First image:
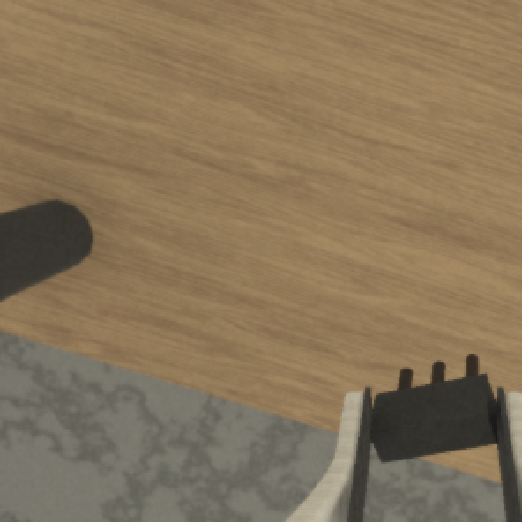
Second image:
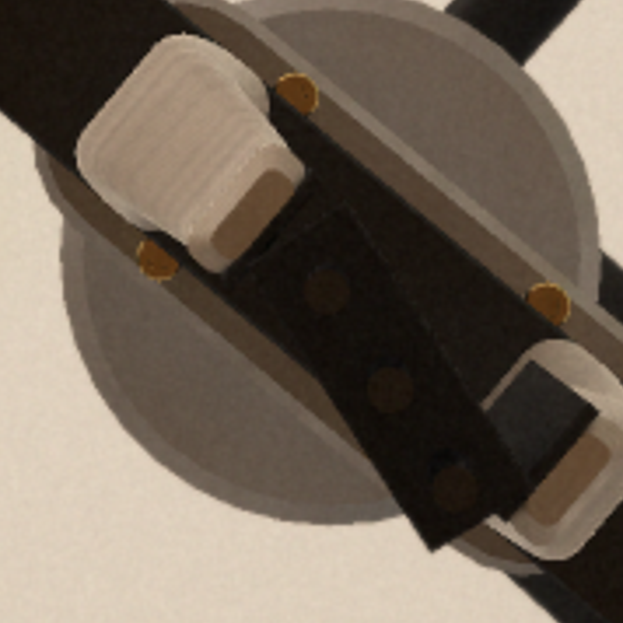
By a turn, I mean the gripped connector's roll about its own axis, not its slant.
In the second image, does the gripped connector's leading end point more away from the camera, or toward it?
toward

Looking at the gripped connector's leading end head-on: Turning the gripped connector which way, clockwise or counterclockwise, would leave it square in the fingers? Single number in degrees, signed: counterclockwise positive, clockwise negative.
17

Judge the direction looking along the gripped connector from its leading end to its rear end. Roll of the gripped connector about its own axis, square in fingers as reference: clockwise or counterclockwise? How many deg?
clockwise, 17°

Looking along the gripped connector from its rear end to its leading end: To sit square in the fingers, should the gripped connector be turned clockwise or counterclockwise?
clockwise

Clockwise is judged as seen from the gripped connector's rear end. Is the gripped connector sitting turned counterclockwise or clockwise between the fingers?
counterclockwise
